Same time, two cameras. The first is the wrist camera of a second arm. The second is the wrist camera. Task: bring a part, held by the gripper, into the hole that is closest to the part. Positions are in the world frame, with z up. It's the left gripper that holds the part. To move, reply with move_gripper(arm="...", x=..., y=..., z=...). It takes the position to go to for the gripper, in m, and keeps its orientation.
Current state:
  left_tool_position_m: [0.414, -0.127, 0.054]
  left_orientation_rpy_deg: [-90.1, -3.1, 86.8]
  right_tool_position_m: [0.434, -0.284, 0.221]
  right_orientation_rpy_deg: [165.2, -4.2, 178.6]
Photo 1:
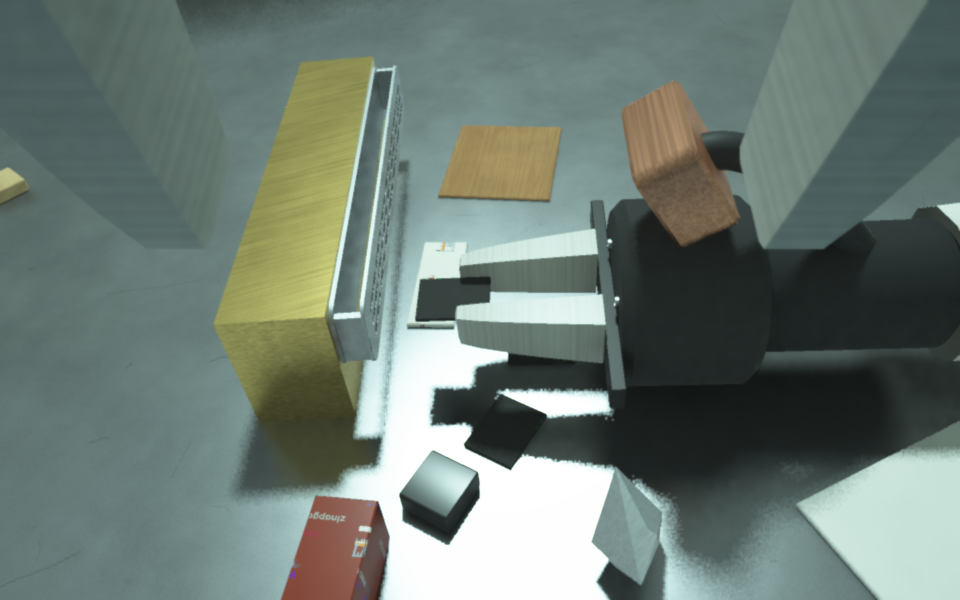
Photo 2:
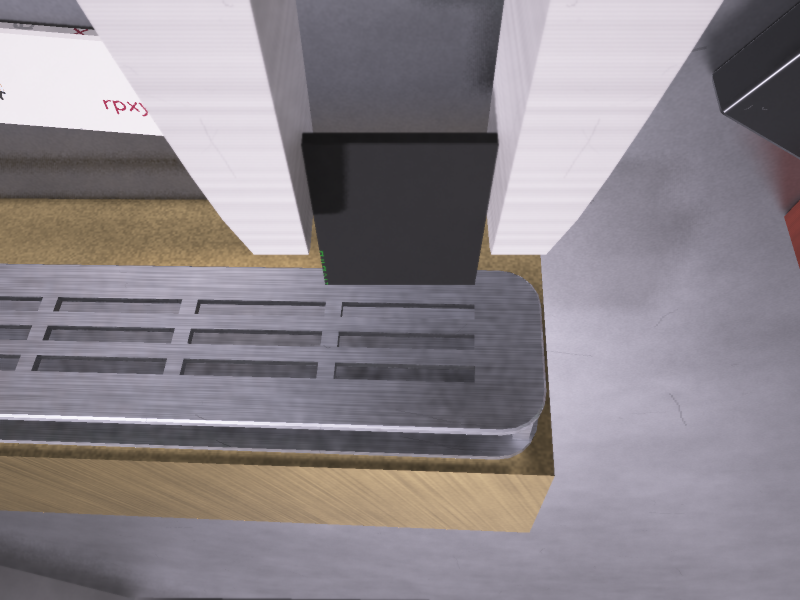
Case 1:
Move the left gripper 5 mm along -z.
move_gripper(arm="left", x=0.414, y=-0.127, z=0.049)
